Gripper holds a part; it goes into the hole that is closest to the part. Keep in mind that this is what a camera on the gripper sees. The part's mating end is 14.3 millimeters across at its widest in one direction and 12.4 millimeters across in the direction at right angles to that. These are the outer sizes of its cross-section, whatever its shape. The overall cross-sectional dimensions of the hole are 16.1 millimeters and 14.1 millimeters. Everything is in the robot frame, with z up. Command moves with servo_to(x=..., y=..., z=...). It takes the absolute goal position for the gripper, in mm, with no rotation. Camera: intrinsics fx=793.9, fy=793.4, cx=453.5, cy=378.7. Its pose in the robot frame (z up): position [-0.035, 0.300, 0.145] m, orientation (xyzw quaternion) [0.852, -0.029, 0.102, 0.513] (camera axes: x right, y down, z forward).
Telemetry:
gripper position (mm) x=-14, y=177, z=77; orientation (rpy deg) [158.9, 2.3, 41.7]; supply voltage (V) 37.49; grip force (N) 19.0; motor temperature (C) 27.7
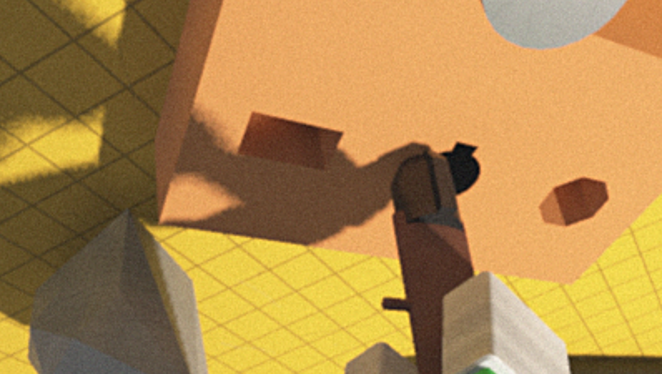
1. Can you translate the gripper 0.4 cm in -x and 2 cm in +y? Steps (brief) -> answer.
Now at x=-14, y=177, z=77
Move by x=-4, y=20, z=0
x: -14 - 4 = -18
y: 177 + 20 = 197
z: 77 + 0 = 77
Final answer: servo_to(x=-18, y=197, z=77)

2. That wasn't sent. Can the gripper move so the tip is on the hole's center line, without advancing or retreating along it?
servo_to(x=-8, y=174, z=77)
